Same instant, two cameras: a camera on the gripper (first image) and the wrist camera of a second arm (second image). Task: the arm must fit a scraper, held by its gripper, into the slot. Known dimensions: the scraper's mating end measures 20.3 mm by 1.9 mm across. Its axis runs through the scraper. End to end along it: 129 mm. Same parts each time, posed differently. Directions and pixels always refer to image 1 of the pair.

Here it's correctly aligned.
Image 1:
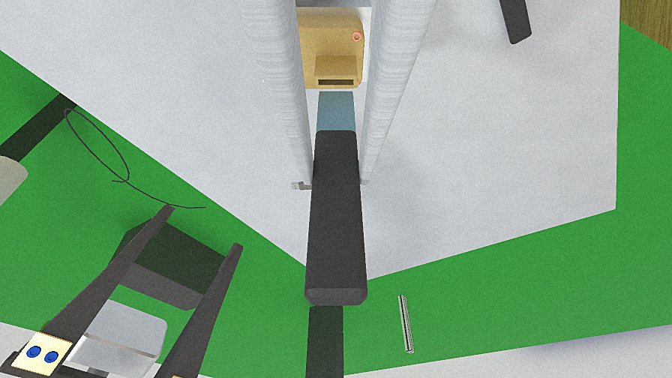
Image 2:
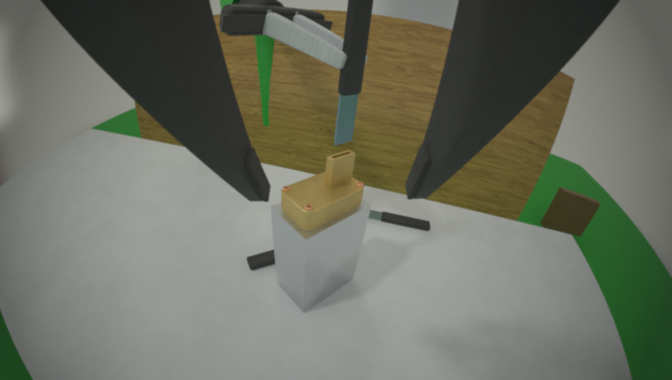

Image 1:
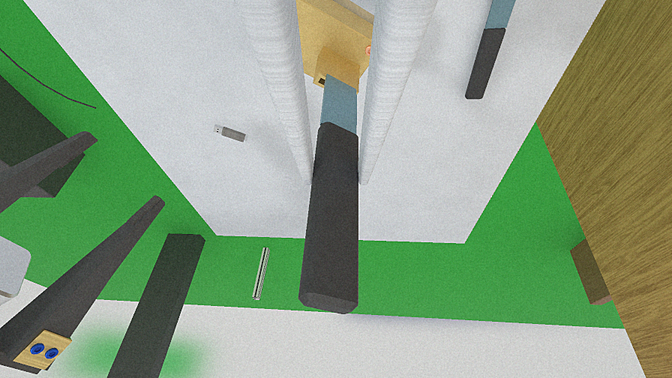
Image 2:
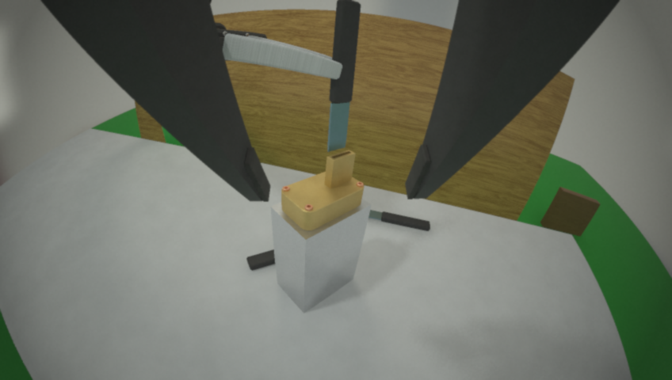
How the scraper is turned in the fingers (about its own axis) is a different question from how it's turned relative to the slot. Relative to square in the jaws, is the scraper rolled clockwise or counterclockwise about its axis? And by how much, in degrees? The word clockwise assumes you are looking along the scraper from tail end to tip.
30 degrees clockwise
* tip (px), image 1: [341, 82]
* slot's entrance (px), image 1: [335, 88]
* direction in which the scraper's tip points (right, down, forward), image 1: [0.05, -0.79, 0.61]

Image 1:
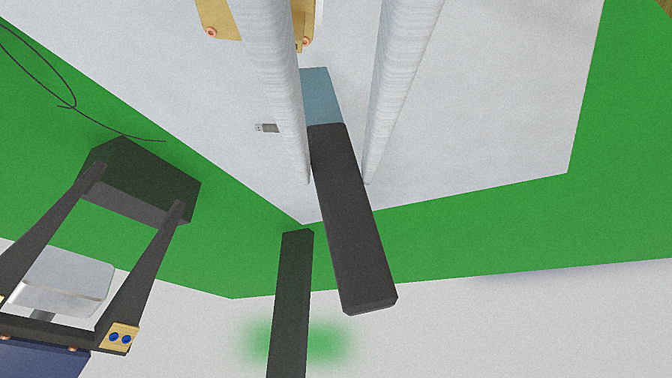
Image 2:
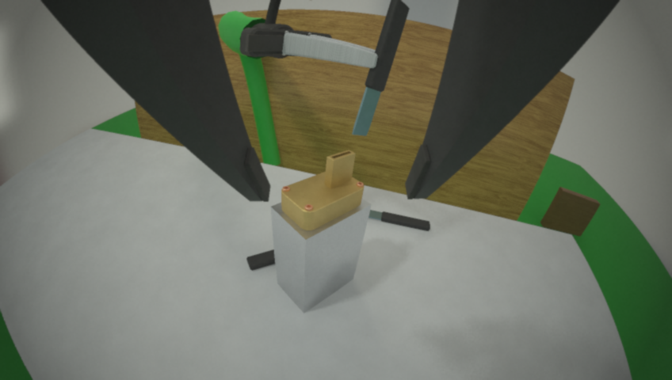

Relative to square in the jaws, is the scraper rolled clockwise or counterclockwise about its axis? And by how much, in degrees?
6 degrees clockwise
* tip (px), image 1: [308, 68]
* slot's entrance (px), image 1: [277, 45]
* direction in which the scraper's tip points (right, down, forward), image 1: [-0.22, -0.85, 0.47]
